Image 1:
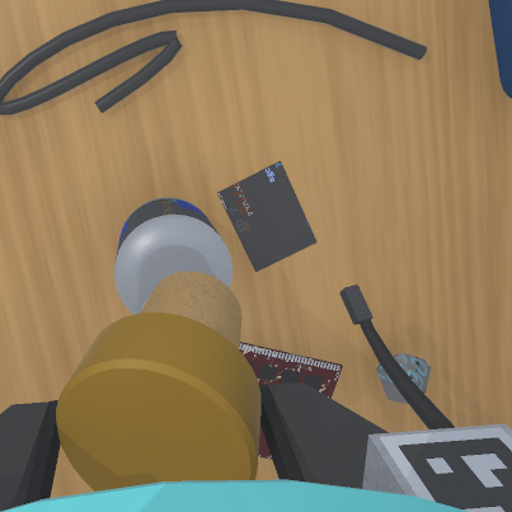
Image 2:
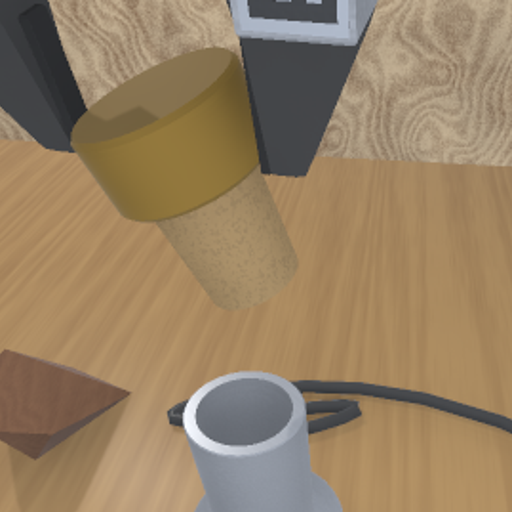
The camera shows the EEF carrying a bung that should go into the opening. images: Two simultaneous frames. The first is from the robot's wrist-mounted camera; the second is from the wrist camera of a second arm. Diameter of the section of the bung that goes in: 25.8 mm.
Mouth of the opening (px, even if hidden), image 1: [186, 329]
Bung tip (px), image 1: [194, 312]
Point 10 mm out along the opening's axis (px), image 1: [189, 344]
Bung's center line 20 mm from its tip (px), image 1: [177, 363]
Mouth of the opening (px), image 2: [244, 410]
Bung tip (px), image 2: [254, 277]
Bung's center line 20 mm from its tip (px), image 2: [212, 203]
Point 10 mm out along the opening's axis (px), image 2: [238, 382]
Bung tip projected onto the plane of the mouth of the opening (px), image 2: [267, 365]
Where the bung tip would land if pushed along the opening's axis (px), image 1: [183, 275]
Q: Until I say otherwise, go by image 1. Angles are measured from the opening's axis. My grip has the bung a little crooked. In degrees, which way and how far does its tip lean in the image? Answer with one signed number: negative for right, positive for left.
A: -19°
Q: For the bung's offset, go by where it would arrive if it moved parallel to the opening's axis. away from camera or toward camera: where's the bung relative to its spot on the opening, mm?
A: toward camera, 18.5 mm
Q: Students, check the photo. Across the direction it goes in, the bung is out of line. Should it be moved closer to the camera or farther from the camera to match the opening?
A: Farther
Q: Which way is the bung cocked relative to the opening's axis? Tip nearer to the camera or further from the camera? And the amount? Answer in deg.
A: 5° nearer
